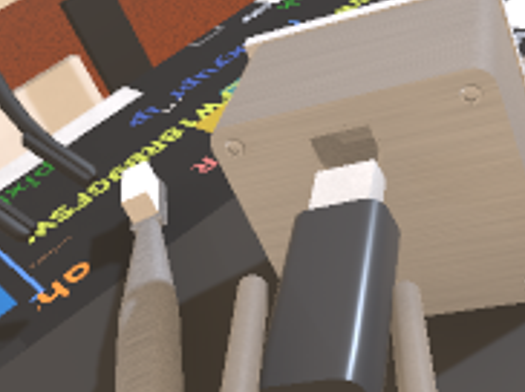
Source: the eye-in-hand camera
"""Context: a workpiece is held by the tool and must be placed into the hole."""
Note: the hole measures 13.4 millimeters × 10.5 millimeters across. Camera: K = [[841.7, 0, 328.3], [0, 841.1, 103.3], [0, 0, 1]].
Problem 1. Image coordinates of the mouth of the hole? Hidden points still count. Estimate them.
[347, 151]
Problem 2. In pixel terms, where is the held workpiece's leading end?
[354, 182]
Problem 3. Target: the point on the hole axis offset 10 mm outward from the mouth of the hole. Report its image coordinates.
[339, 180]
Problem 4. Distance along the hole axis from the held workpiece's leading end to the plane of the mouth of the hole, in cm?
0.94 cm
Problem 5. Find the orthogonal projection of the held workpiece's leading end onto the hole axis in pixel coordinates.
[340, 178]
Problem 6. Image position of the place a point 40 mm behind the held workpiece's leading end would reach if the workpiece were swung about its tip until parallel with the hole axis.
[319, 330]
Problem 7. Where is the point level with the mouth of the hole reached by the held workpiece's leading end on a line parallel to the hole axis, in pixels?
[361, 155]
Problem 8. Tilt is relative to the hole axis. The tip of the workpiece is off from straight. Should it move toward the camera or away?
away
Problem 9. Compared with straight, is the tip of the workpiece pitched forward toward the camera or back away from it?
The tip is pitched forward toward the camera.
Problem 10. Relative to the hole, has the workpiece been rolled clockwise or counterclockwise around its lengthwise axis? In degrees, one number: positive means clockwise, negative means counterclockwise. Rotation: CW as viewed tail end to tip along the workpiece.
-1.5
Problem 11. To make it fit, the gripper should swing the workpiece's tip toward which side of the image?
Right
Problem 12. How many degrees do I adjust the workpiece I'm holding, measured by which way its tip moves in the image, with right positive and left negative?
2.8°
